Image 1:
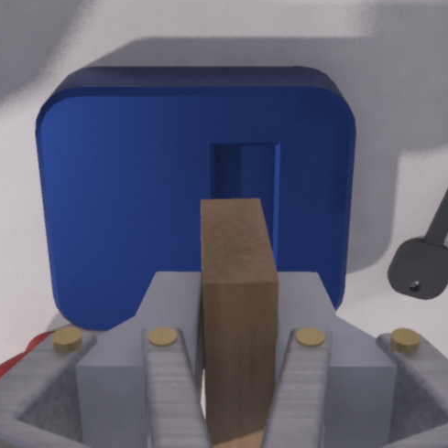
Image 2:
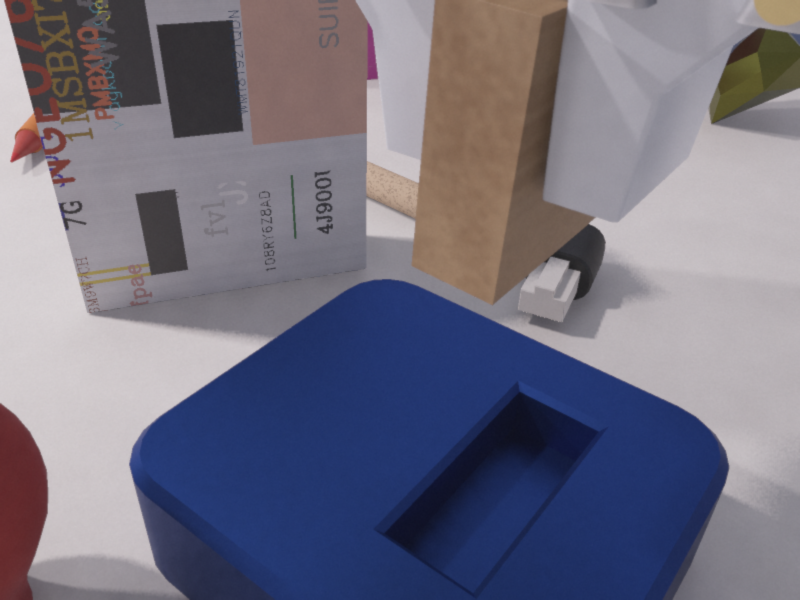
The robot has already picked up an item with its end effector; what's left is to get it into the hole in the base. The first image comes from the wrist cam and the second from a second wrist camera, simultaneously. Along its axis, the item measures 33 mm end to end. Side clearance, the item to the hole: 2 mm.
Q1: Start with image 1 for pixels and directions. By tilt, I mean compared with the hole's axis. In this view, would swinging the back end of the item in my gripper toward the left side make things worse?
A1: No
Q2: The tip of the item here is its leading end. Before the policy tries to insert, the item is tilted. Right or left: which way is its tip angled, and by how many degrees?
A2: Left, 2.0 degrees
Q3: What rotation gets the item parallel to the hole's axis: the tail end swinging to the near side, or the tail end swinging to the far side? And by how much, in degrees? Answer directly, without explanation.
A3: far side, 0.4°
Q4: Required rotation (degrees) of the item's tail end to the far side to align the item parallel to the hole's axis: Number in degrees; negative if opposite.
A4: 0.4
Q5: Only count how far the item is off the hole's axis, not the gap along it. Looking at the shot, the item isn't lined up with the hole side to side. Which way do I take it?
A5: Right
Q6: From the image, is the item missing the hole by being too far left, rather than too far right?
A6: Yes
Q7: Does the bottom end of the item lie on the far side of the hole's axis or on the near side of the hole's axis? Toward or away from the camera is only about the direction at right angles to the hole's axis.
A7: near side
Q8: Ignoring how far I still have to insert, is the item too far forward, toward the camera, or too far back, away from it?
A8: It's too far forward.
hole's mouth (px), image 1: [244, 216]
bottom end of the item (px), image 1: [230, 276]
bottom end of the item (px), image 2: [525, 228]
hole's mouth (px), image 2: [500, 473]
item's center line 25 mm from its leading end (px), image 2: [559, 47]
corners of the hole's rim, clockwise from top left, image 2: [520, 386], [600, 426], [473, 588], [384, 528]
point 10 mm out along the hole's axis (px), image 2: [507, 430]
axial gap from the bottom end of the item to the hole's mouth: 41.7 mm
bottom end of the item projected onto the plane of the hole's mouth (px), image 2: [493, 439]
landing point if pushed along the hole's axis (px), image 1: [227, 197]
